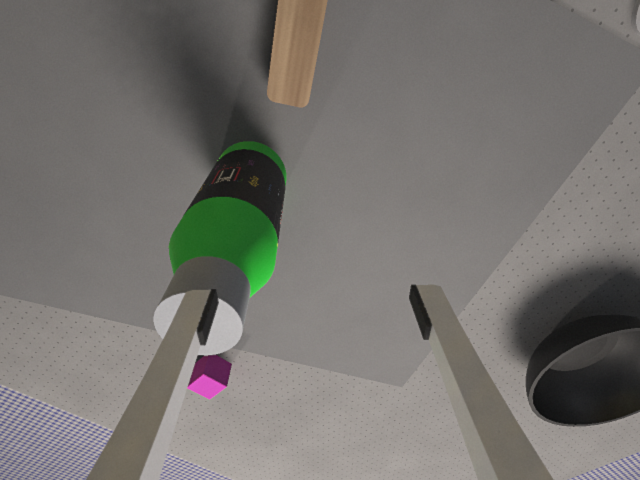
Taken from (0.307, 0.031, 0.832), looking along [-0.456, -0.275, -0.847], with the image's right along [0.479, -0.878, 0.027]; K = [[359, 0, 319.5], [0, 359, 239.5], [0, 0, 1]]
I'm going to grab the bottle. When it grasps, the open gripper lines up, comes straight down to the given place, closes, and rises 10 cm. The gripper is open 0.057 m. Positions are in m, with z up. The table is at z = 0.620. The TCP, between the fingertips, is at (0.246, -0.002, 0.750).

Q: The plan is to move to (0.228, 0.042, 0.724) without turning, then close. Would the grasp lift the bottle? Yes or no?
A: No

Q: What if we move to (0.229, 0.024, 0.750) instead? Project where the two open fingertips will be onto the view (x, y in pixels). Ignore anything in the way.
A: (112, 302) and (304, 297)

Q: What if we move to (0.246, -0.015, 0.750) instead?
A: (256, 309) and (442, 305)

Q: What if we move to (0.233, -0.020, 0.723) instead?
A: (263, 287) and (409, 284)

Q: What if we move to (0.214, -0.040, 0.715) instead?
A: (288, 321) and (415, 318)

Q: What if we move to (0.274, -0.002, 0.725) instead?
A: (265, 184) and (442, 181)

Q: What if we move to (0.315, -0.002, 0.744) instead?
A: (332, 66) and (587, 63)

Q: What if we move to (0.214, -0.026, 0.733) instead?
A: (255, 342) and (399, 339)

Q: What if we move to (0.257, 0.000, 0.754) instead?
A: (220, 277) and (430, 273)
